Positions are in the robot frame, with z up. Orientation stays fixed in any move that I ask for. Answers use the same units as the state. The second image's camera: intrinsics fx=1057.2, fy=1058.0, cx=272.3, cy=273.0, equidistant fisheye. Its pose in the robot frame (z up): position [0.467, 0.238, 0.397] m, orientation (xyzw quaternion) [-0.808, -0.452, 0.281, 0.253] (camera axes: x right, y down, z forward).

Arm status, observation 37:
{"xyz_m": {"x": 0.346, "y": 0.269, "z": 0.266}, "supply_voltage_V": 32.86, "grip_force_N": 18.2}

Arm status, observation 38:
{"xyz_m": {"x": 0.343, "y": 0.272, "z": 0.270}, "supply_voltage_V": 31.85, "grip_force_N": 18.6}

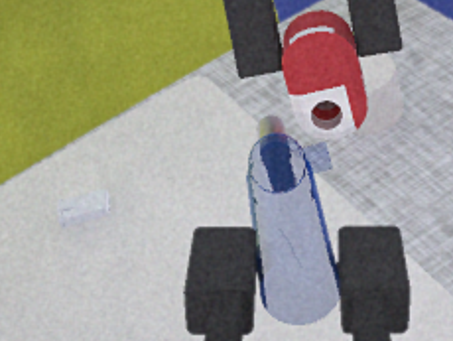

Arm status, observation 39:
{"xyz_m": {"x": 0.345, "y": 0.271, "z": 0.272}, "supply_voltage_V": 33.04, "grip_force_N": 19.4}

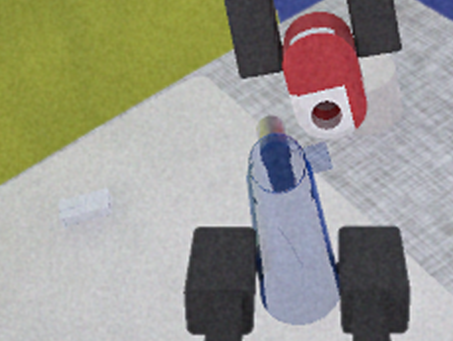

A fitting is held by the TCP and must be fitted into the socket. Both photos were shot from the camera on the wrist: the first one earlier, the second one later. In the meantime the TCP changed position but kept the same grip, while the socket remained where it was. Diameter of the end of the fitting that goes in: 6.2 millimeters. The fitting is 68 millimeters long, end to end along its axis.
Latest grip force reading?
19.4 N

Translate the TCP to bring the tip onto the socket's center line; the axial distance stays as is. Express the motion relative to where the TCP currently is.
{"x": 0.006, "y": 0.010, "z": -0.004}

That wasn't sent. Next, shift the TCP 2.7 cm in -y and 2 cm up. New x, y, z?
{"x": 0.345, "y": 0.244, "z": 0.292}

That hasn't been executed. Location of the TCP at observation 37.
{"x": 0.346, "y": 0.269, "z": 0.266}
